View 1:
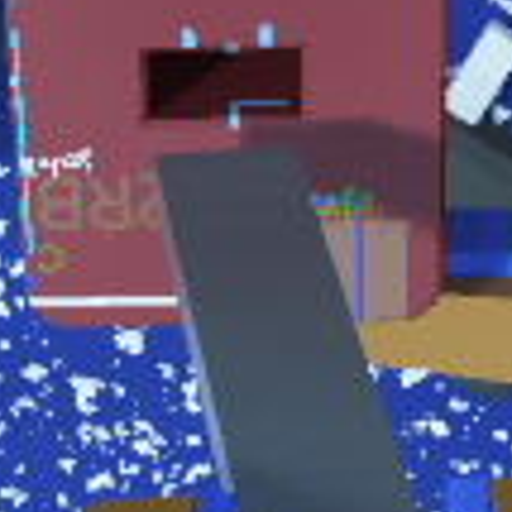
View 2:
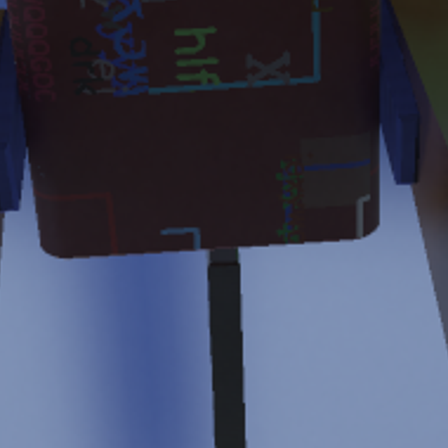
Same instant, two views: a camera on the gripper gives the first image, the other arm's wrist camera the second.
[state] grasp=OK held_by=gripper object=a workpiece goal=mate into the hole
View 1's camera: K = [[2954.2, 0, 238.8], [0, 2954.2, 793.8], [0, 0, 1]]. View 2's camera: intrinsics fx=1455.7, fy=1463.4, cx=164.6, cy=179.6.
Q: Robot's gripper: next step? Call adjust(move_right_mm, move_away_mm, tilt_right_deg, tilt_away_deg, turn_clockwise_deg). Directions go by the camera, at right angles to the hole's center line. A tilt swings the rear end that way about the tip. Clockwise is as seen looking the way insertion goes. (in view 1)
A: adjust(-0.1, -2.1, -7, 2, 0)
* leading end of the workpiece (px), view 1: (223, 174)
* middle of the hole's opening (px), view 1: (224, 86)
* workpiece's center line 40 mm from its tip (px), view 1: (303, 450)
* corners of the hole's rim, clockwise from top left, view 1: (145, 54), (301, 50), (302, 119), (148, 122)
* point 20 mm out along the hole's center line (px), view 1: (221, 209)
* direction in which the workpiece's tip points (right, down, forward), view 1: [-0.12, -0.57, 0.81]
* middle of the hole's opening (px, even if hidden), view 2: (199, 174)
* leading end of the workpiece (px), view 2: (222, 244)
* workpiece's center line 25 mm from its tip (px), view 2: (228, 420)
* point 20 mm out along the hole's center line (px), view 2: (209, 312)
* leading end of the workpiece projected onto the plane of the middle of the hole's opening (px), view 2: (217, 173)
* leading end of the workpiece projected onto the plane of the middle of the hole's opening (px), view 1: (225, 114)
